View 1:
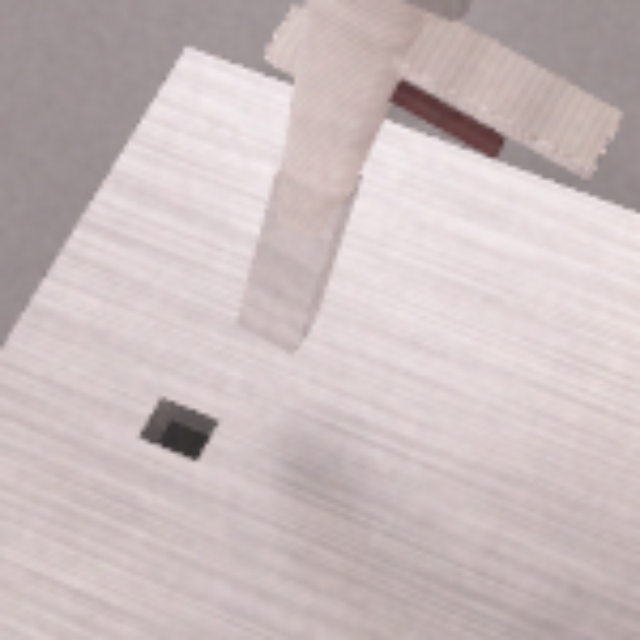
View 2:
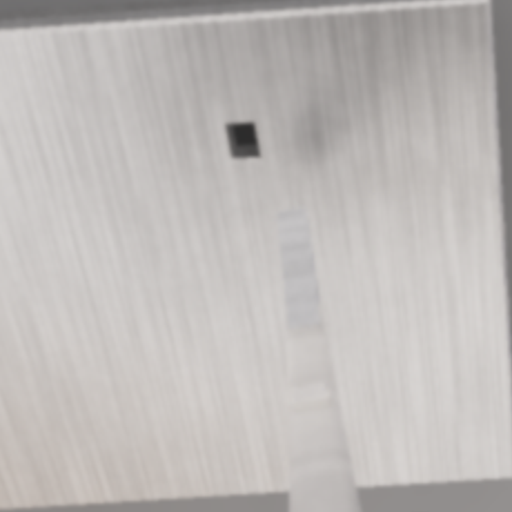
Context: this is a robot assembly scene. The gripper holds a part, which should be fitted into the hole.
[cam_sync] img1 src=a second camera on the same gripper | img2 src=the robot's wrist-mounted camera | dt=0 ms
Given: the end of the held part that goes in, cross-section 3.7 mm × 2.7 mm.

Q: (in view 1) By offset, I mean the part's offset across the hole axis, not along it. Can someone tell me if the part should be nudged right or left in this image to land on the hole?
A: It should be nudged left.
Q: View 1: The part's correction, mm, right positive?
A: -7.1 mm
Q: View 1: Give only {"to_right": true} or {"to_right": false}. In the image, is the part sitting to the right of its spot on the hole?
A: {"to_right": true}
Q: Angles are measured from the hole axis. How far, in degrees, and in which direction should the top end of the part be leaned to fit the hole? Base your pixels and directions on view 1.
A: 16.7° to the left
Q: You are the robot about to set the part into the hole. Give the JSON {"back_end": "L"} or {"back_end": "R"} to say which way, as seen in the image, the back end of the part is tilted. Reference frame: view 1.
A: {"back_end": "R"}
